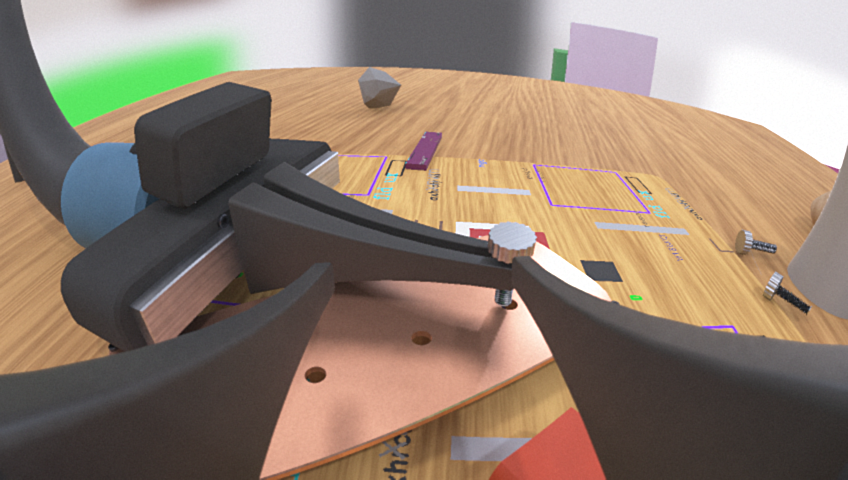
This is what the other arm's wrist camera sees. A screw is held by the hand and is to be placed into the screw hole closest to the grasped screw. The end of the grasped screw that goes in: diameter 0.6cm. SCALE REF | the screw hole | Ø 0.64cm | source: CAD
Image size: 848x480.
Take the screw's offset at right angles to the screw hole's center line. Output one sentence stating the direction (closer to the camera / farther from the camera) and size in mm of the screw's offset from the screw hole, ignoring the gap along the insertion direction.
The screw is 1 mm closer to the camera.
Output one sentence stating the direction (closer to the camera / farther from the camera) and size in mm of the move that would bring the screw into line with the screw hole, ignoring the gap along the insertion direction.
Move it 1 mm farther from the camera.
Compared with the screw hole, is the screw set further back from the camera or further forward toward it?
Further forward
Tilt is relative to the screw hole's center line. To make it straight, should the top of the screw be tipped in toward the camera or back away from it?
It should be tipped 6 degrees back away from the camera.
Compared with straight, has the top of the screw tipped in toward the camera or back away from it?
It has tipped 6 degrees in toward the camera.
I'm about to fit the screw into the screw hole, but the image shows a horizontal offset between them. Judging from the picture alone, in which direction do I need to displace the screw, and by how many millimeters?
Right, 2 mm.
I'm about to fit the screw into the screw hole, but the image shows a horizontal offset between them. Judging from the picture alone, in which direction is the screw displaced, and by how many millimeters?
Left, 2 mm.
